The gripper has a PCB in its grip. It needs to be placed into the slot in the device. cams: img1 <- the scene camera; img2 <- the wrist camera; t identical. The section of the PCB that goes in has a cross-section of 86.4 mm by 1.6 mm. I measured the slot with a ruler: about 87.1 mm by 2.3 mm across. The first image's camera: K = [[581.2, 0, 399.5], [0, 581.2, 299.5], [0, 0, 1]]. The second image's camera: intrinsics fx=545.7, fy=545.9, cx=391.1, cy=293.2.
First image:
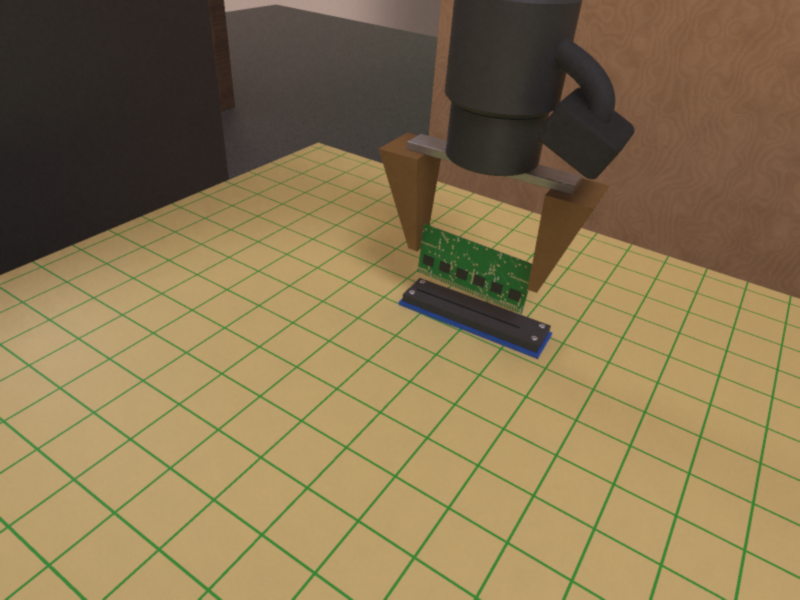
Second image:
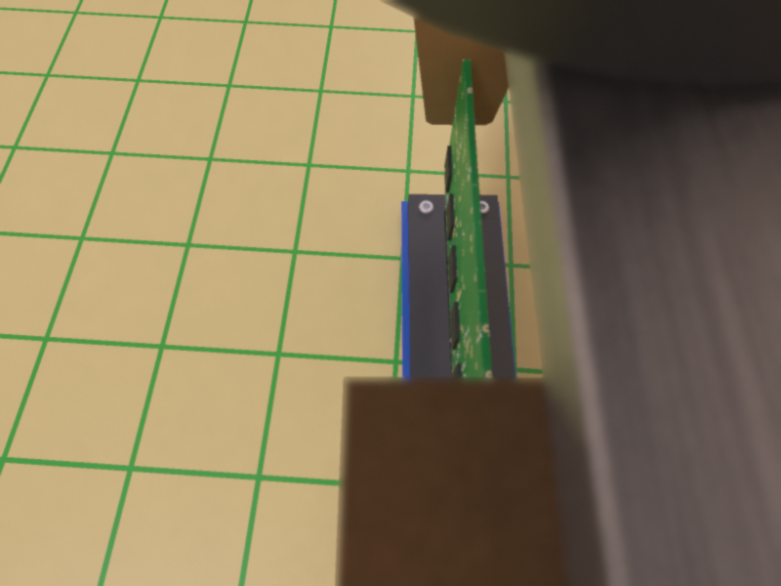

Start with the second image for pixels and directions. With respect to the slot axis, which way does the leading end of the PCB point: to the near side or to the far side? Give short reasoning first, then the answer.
Leading end at (452, 318)
30 mm back along its center line: (469, 268)
If it were straight, that would be at (469, 262)
The difference has a component of 5.9 px to the near side
At about 4.3 px/mm, that's 5.9 / 4.3 = 1.4 mm
Its back end leans asin(1.4 / 30) = 3° that way, so its leading end points to the far side
=> Far side
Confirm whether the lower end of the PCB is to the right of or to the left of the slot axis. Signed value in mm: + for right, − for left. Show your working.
Leading end at (452, 318), slot at (453, 340)
Gap along the axis ≈ 16.1 mm
Pushed straight in, it lands at (446, 340)
Its miss has a component of 7.3 px left
Scale that way ≈ 3.6 px/mm
Offset = 7.3 / 3.6 = 2.0 mm
=> -2.0
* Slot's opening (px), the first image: (466, 307)
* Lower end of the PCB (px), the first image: (467, 292)
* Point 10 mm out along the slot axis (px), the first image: (468, 297)
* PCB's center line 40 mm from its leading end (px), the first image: (477, 246)
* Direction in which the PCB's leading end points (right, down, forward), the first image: [-0.10, 0.79, 0.60]
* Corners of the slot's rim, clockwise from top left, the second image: (444, 214), (451, 214), (466, 501), (457, 501)
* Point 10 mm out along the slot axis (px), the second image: (458, 327)
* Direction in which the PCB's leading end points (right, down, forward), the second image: [-0.01, 0.38, 0.92]
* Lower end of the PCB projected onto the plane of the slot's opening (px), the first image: (465, 309)
